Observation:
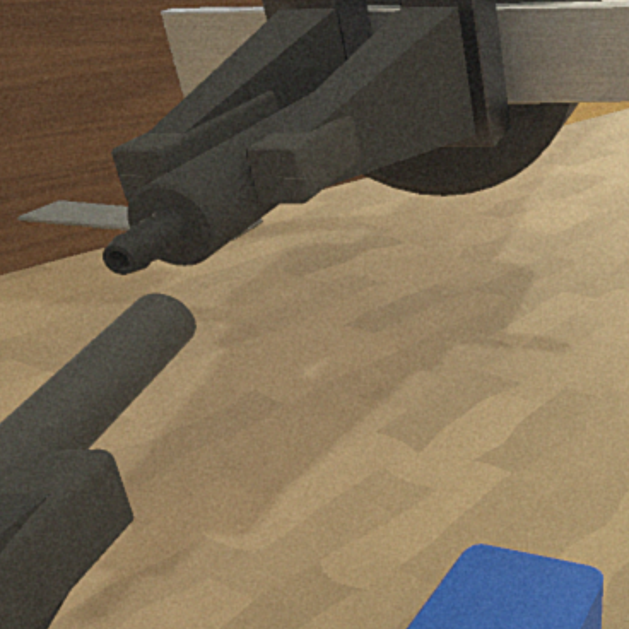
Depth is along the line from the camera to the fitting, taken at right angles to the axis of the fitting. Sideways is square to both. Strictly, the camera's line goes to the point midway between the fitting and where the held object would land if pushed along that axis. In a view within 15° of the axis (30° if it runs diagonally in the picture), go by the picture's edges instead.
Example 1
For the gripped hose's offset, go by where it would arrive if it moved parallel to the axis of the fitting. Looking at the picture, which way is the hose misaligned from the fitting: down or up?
Down
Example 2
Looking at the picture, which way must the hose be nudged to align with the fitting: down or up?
Up
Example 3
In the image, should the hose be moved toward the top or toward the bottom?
Top
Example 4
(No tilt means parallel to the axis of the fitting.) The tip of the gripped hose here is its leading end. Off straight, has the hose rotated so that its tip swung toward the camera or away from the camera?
Away from the camera
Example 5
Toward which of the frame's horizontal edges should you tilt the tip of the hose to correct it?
Toward the bottom edge
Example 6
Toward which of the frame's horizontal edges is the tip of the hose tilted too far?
Toward the top edge
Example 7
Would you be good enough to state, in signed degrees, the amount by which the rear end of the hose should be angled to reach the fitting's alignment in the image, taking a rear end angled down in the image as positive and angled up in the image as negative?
-4°
